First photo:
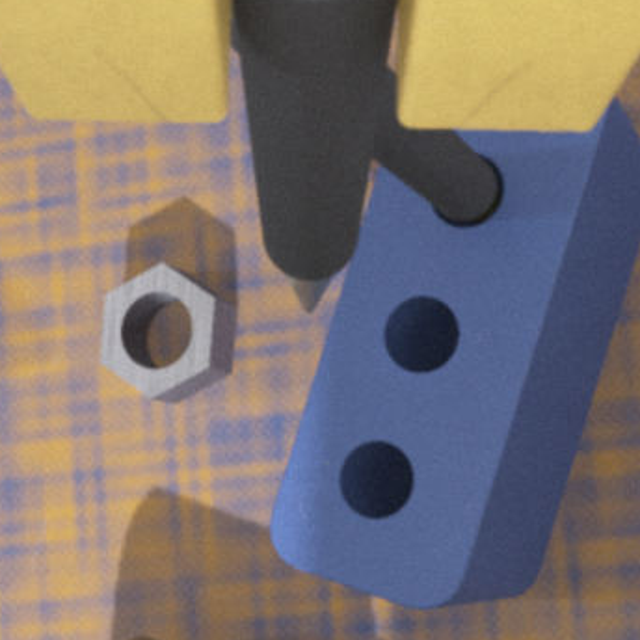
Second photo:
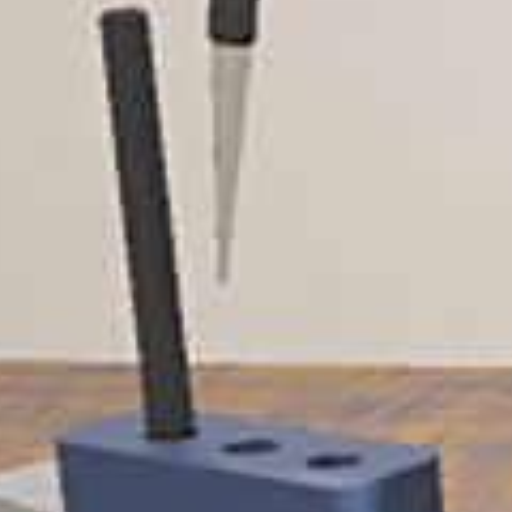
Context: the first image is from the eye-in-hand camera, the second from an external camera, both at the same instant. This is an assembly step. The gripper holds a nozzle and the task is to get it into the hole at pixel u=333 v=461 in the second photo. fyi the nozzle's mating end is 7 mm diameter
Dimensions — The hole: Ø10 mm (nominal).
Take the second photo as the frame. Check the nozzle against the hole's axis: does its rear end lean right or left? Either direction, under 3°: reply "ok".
right
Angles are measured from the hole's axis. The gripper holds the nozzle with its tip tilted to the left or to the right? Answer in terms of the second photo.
The tip is tilted to the left.
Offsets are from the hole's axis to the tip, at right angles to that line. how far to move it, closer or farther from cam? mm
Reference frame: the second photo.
closer, 9.3 mm
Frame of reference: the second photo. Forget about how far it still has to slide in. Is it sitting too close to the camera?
No
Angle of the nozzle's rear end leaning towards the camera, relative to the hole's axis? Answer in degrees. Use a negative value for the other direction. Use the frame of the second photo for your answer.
-18
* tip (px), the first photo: [309, 307]
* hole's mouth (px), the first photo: [376, 479]
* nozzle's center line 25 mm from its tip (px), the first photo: [309, 266]
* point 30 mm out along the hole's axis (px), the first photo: [298, 468]
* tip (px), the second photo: [222, 284]
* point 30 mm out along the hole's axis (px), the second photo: [316, 285]
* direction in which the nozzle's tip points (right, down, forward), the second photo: [-0.05, 1.00, 0.05]
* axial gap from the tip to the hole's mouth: 29.6 mm
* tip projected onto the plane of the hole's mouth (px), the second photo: [240, 455]
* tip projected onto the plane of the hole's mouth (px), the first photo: [384, 339]
